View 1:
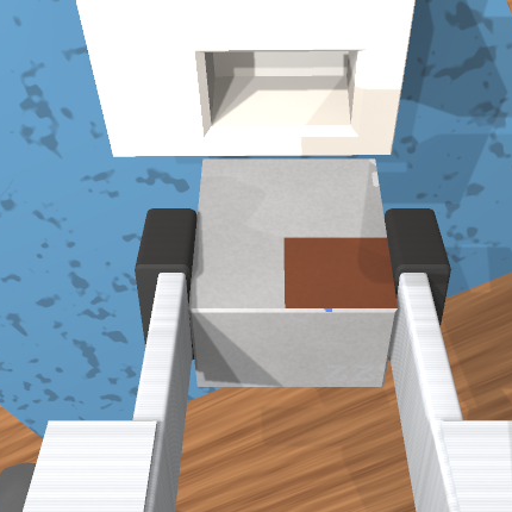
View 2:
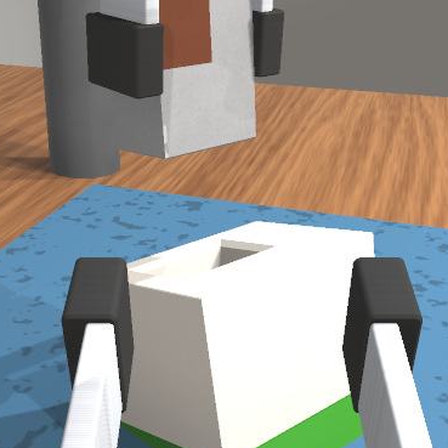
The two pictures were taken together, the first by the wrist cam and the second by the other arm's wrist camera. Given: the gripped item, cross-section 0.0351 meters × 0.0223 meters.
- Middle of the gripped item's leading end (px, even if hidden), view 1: (288, 199)
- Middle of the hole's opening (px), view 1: (281, 96)
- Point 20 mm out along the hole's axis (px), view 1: (281, 153)
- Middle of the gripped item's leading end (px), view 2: (187, 144)
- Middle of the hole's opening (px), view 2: (202, 257)
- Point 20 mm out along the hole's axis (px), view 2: (194, 195)
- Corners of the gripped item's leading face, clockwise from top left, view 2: (120, 149), (207, 130), (253, 138), (165, 159)
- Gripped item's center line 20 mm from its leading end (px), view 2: (183, 74)
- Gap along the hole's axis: 35.7 mm
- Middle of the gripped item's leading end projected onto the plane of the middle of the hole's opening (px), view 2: (203, 259)
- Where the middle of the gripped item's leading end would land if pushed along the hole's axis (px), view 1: (286, 89)
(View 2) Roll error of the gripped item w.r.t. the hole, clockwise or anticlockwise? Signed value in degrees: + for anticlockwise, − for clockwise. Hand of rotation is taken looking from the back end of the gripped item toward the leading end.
-1
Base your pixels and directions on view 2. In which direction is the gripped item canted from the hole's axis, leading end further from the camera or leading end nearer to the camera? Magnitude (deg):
Further, 6°
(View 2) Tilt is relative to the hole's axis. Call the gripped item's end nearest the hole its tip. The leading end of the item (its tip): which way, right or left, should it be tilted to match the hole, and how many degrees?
Right, 4°
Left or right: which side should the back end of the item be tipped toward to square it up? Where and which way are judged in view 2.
Left
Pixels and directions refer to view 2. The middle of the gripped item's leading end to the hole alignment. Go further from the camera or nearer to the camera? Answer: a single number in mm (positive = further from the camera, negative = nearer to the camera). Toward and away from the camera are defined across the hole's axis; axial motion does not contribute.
2.3
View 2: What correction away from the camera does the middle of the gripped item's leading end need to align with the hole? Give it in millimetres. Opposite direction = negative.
2.3
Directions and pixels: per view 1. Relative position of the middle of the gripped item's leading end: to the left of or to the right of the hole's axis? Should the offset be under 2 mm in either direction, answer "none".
none
